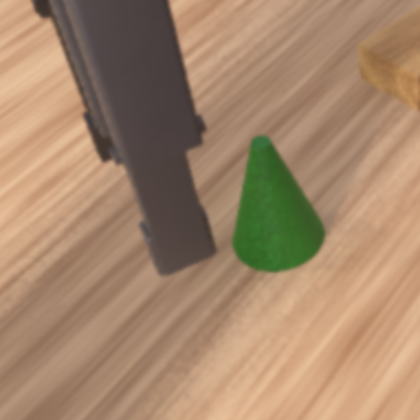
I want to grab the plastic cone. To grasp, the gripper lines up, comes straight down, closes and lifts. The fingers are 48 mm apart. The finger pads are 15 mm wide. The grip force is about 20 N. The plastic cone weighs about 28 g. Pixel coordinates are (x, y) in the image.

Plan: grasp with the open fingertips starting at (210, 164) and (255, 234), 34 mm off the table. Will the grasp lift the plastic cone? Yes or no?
No
